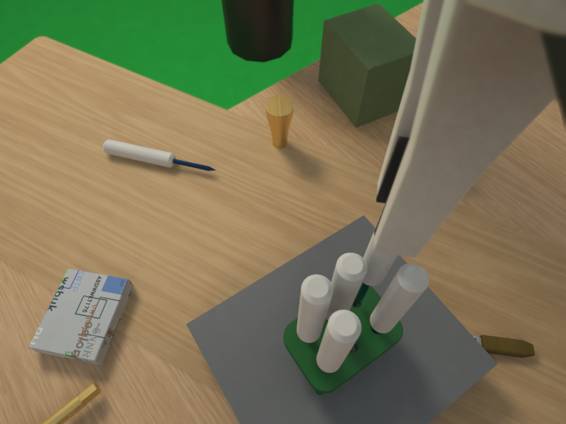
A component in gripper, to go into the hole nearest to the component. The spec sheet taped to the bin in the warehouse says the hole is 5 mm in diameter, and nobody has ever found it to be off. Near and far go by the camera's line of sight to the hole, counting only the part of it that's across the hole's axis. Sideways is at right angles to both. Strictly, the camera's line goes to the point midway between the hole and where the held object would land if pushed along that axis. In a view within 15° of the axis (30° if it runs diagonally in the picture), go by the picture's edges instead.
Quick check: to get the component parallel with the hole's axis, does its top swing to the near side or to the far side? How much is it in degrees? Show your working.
Lower end at (357, 301)
50 mm back along its center line: (376, 262)
If it were straight, that would be at (376, 262)
The difference has a component of 0.0 px to the far side
At about 2.06 px/mm, that's 0.0 / 2.06 = 0.0 mm
Its top leans asin(0.0 / 50) = 0° that way
Answer: 0°
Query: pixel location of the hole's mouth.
(356, 302)
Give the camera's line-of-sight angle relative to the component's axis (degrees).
21°
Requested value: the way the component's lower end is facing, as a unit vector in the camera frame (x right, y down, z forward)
[0.00, 0.52, 0.85]
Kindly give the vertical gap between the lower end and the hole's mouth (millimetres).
3.5 mm
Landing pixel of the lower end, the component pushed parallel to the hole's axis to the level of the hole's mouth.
(356, 303)
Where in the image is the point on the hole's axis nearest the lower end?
(357, 300)
